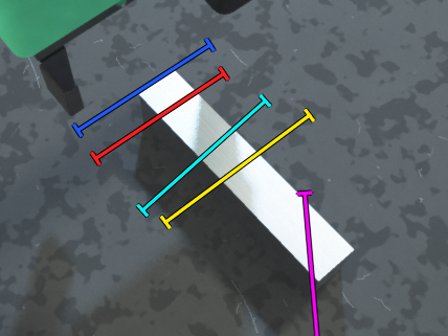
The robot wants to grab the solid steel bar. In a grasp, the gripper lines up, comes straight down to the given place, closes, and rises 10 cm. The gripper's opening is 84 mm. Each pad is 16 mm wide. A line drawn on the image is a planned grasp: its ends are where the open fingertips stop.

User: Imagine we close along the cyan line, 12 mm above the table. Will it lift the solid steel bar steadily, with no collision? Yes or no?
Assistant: Yes
